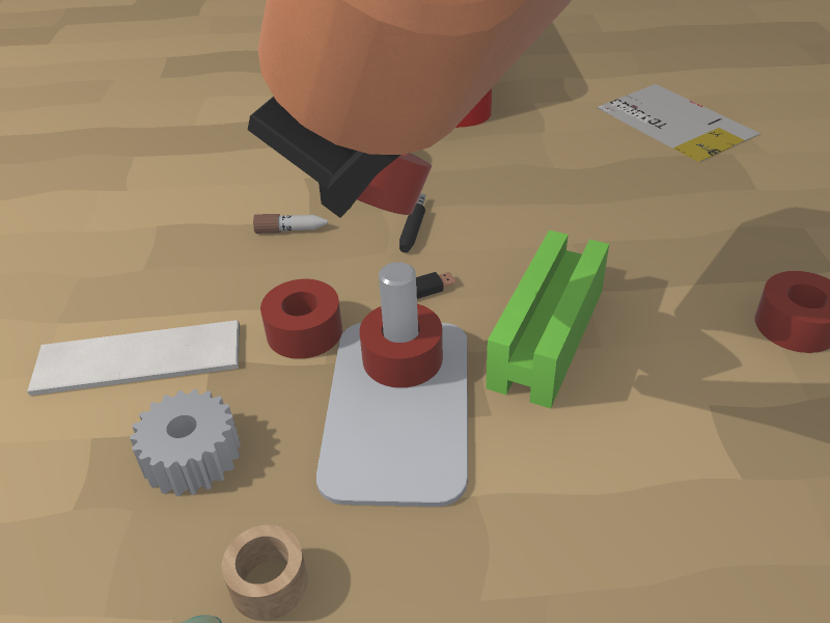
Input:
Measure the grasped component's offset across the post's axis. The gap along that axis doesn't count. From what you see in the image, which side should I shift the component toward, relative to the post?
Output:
The right
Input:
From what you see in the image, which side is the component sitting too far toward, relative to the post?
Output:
The left
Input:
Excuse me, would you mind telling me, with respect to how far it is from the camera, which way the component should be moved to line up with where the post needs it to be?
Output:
Farther from the camera
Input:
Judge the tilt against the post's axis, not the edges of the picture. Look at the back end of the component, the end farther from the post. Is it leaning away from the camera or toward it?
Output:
Away
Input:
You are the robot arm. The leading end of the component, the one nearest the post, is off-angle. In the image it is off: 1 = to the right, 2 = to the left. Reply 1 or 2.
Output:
2
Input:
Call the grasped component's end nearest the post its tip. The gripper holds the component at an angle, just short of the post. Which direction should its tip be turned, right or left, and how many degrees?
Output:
Right, 26 degrees
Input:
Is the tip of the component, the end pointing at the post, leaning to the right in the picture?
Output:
No
